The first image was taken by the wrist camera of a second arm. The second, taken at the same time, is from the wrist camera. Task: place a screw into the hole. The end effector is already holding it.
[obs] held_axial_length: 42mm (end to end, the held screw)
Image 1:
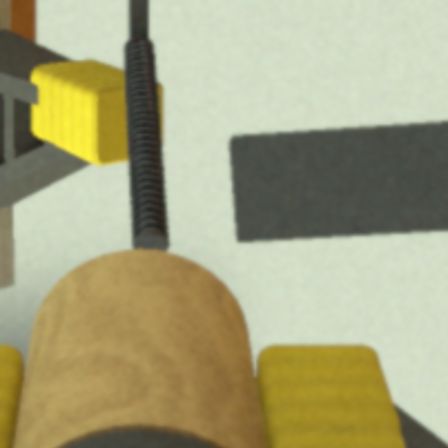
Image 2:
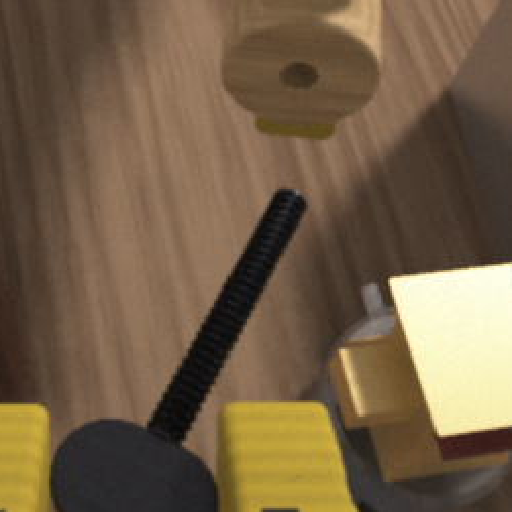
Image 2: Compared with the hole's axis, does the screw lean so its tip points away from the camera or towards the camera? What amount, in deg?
away, 4°
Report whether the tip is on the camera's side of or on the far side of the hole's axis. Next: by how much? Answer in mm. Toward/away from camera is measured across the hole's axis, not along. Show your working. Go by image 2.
Image 2: tip at (291, 199), hole at (299, 77)
Image 1: tip at (151, 246), hole at (140, 343)
Let g be the gap along the axis, d the offset away from image 2's camera, and s the offset to the right in image 2
s ≈ 0.0 mm
In image 2 it looks 13.4 mm out along the axis: 0.75 g + 0.66 d = 13.4
In image 1 it looks 1.1 mm across the axis (right is positive): 1.0 d - 0.08 s = 1.1
Solving: g = 16.9 mm, d = 1.1 mm
Answer: far side, 1.1 mm
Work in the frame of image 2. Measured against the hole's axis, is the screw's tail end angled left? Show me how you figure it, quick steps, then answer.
Tip at (291, 199)
30 mm back along its center line: (168, 426)
If it were straight, that would be at (274, 464)
The difference has a component of 108.2 px left
At about 10.82 px/mm, that's 108.2 / 10.82 = 10.0 mm
Its tail end leans asin(10.0 / 30) = 19° that way, so its tip points right
Answer: yes
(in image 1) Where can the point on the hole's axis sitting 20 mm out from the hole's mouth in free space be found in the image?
(140, 231)
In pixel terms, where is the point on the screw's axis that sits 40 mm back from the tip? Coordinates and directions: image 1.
(136, 6)
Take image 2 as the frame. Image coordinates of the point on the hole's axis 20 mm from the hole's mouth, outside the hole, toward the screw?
(290, 216)
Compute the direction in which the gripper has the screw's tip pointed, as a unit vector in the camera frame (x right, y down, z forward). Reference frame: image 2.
[0.46, -0.67, 0.58]
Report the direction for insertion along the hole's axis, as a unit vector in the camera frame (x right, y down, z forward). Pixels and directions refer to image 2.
[0.14, -0.78, 0.61]
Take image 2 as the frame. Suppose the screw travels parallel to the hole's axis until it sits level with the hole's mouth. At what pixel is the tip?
(298, 83)
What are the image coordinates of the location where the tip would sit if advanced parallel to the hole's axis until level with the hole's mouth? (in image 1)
(152, 344)
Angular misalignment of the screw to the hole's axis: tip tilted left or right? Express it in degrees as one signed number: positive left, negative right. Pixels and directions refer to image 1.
-2
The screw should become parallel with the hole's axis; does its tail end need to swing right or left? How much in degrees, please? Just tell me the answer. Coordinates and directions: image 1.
right, 2°
